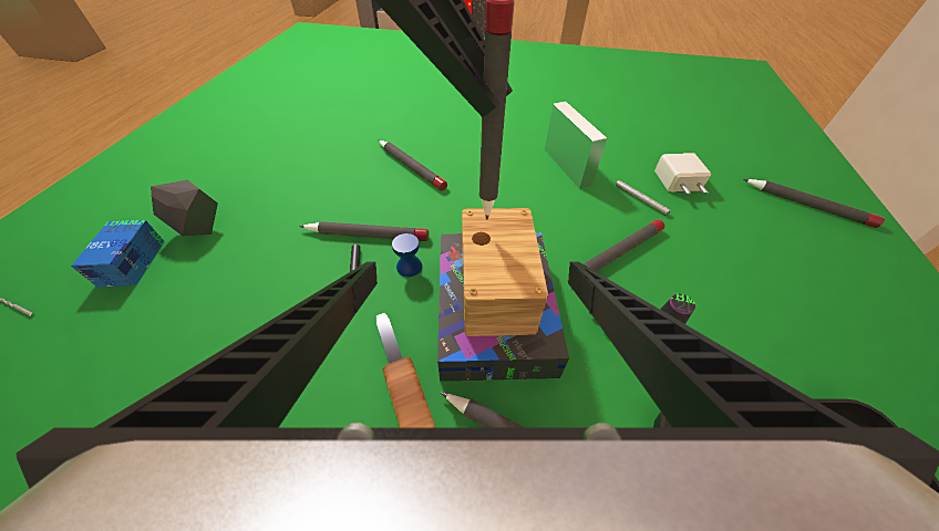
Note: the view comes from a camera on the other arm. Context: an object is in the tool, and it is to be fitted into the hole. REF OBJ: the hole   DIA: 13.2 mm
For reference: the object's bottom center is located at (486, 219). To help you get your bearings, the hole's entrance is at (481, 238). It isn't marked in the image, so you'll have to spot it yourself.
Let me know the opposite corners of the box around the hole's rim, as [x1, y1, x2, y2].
[471, 232, 490, 245]
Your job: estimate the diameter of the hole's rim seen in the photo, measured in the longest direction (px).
19 px
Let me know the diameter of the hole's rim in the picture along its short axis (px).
13 px
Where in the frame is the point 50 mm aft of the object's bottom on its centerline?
(490, 155)
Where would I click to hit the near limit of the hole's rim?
(480, 245)
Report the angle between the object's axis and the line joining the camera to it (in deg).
47°
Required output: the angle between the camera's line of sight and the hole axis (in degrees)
44°
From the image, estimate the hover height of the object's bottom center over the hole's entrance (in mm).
11.5 mm
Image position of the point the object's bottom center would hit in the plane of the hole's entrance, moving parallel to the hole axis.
(486, 231)
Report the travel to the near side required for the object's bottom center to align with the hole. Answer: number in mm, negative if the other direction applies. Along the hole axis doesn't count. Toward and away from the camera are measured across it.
7.4
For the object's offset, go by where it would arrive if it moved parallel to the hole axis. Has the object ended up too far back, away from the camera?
Yes
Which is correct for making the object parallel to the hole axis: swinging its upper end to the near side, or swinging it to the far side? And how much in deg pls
0°
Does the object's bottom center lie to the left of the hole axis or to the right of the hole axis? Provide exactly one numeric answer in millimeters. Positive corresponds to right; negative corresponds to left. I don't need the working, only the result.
3.2
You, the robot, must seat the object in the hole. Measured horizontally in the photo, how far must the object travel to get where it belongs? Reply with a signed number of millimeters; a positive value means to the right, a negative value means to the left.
-3.2 mm
